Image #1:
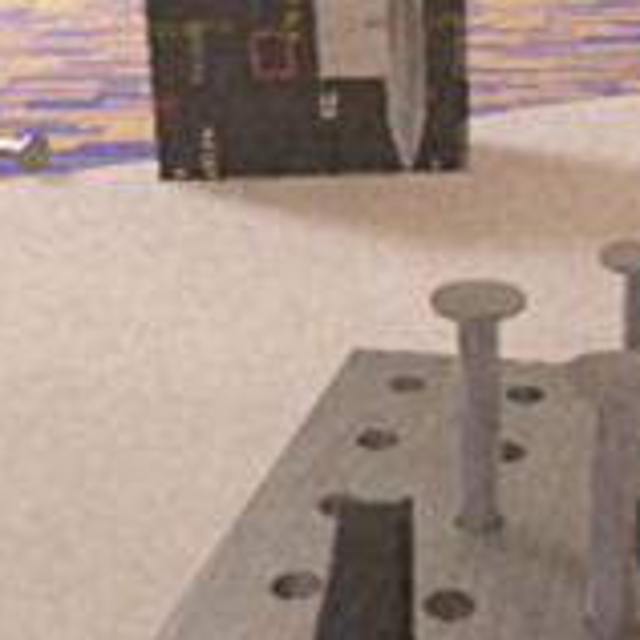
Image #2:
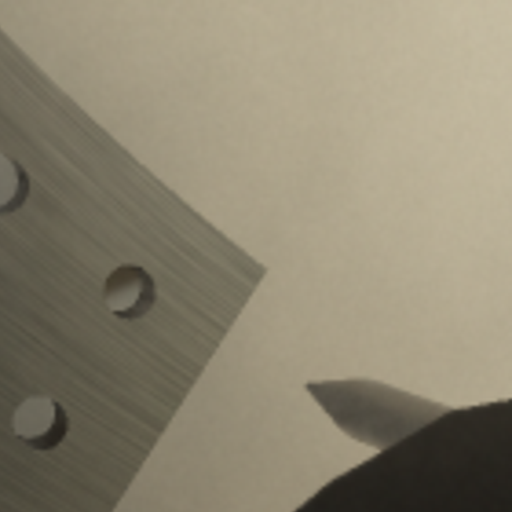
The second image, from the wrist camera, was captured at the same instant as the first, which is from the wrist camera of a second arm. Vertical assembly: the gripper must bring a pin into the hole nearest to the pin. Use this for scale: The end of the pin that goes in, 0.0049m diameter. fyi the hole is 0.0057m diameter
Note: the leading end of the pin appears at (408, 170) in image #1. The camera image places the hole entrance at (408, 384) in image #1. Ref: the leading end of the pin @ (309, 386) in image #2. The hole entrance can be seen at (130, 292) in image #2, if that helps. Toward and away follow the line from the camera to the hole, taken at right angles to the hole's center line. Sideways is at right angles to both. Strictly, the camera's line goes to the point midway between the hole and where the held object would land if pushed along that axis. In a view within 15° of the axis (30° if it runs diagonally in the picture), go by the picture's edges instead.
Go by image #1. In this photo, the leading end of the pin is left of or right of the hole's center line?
Right

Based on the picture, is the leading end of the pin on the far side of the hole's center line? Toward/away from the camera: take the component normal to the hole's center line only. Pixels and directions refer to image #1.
Yes

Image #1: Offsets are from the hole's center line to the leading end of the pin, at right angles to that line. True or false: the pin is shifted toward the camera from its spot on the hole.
False

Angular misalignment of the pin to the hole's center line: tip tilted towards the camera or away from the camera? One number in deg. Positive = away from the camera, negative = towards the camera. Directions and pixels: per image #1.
1
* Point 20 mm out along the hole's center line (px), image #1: (404, 255)
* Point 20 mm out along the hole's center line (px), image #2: (222, 337)
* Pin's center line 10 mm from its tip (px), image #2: (385, 417)
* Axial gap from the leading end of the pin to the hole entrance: 0.0320 m
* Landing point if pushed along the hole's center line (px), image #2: (140, 305)
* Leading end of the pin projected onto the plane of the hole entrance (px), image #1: (413, 379)

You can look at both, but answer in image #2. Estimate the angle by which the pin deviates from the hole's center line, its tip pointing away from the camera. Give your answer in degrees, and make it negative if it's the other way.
1
